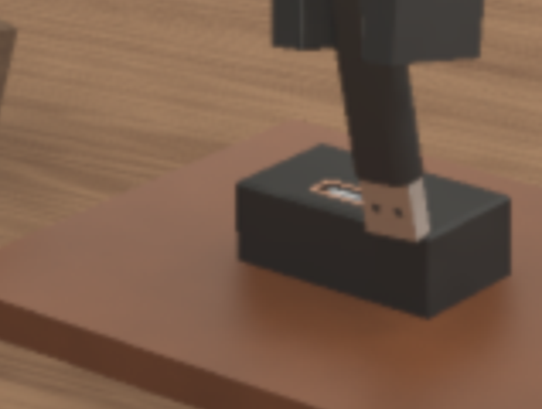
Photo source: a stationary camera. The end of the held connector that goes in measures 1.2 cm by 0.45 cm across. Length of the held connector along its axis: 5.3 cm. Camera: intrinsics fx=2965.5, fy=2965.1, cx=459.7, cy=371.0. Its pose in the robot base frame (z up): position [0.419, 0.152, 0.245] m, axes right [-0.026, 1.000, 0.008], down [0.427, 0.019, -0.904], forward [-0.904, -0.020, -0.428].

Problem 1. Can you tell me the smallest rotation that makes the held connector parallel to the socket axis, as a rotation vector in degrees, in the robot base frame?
[-8, -4, 0]
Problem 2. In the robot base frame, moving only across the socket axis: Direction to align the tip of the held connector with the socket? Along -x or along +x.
-x
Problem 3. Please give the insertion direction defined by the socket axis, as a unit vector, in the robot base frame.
[0.00, 0.00, -1.00]
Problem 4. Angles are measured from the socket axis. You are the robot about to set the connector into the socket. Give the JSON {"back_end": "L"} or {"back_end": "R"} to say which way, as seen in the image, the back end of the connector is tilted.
{"back_end": "L"}
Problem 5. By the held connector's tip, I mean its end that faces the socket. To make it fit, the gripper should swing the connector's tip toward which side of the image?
Left
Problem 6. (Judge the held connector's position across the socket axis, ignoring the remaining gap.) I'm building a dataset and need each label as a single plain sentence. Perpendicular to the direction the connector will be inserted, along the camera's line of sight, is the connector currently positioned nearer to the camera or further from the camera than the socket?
It is positioned nearer to the camera.
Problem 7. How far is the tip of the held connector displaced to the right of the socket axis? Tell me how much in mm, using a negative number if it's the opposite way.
10.0
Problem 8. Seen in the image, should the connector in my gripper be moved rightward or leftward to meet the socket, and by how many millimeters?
Leftward, 10.0 mm
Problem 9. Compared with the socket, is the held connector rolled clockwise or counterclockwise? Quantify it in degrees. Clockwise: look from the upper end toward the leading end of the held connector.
1 deg counterclockwise
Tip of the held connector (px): (398, 232)
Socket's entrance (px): (346, 192)
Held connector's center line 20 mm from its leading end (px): (383, 137)
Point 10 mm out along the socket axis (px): (346, 145)
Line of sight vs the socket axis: 68 deg
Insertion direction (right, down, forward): [-0.01, 0.90, 0.43]
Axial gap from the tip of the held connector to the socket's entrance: 0.9 mm
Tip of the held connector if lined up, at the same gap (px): (346, 188)
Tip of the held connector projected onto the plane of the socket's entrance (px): (398, 236)
